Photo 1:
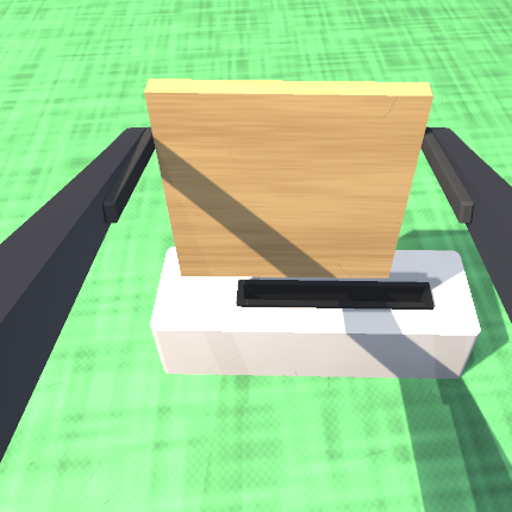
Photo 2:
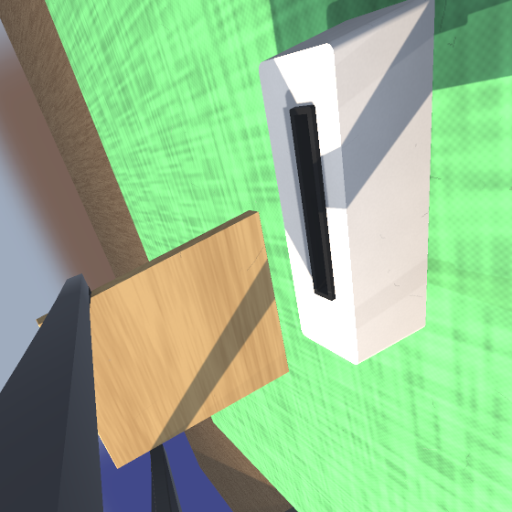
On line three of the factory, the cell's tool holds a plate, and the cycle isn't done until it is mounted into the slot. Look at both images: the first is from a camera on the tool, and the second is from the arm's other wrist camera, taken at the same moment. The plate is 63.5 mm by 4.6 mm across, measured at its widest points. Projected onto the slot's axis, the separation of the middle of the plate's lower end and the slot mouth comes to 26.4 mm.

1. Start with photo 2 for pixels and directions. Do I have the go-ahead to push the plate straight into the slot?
No. Shift the plate 19.0 mm toward the top of the picture and 1.6 mm nearer to the camera. Then guide it straight in.
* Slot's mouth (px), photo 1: (334, 293)
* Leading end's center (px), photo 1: (285, 270)
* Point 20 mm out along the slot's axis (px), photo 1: (337, 259)
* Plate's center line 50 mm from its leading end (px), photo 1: (287, 161)
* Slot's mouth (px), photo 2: (312, 214)
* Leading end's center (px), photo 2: (271, 298)
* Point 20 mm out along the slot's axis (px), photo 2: (263, 240)
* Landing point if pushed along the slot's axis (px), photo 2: (335, 263)
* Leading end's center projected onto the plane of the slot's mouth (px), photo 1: (285, 315)
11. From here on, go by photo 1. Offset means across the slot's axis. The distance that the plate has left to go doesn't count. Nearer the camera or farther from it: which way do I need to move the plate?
Farther from it.
